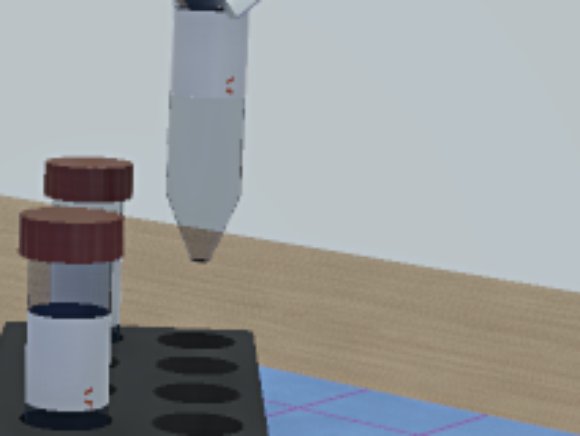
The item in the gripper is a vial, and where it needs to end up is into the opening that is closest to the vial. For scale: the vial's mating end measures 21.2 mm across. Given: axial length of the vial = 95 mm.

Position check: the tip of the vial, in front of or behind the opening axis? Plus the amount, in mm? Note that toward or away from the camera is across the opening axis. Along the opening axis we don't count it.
Unclear from this view: somewhere between 10.0 mm in front and 5.0 mm behind. I'd look again from closer, or from another side.
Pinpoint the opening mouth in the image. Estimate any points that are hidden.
[196, 365]
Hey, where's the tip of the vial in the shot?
[200, 260]
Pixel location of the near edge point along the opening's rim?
[196, 375]
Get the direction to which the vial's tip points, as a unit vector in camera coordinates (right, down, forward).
[-0.03, 0.98, 0.22]
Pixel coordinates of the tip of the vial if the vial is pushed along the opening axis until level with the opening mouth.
[196, 365]
